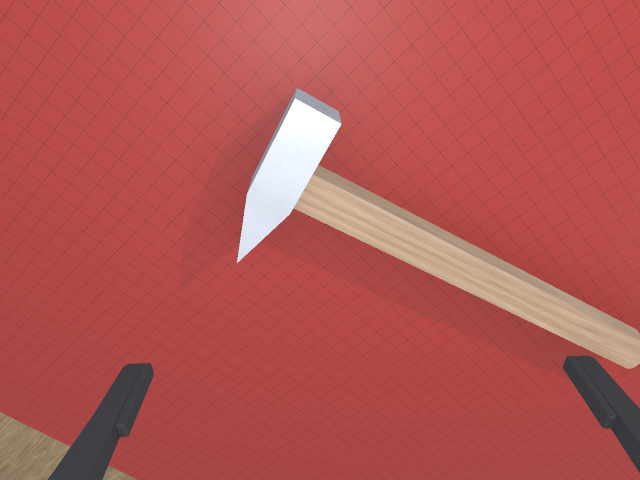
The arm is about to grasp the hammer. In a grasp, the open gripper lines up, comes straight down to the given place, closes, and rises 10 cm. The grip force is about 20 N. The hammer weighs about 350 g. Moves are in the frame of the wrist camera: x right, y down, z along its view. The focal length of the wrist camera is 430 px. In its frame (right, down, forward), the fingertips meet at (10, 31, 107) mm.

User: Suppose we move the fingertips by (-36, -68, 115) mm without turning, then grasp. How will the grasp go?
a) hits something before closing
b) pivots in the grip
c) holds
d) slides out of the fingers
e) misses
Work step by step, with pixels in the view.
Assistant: Open fingertips: (170, 169) and (368, 166)
Their height above the table: 3 mm
Way in: clear.
The fingers overlap it by 20 mm from their tips.
Width at the pads: 27 mm
Once gripped, the pads press on it about 25° from head-on.
Weight: about 350 g
Center of mass: (319, 189), 15 mm horizontally from the middle of where it's gripped
The pads can hold that.
Answer: c

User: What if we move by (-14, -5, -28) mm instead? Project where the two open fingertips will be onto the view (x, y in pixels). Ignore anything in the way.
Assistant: (17, 389) and (577, 379)

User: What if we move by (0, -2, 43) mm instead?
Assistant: (200, 326) and (494, 321)
